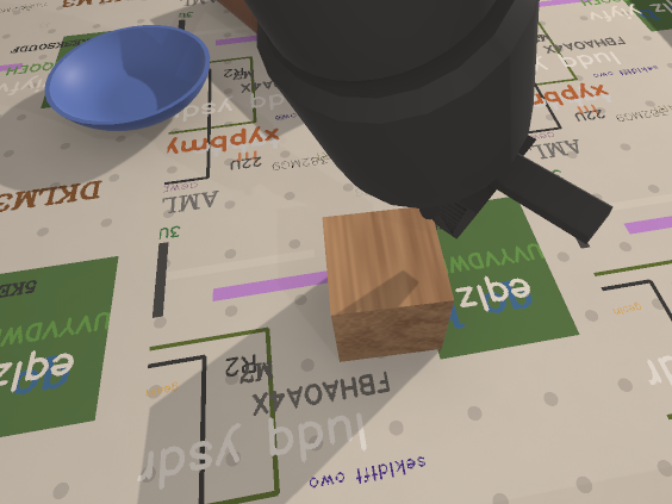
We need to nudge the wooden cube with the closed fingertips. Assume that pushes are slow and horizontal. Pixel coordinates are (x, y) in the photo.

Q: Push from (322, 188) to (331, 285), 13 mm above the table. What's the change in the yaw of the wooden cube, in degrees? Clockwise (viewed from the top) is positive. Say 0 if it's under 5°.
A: -40
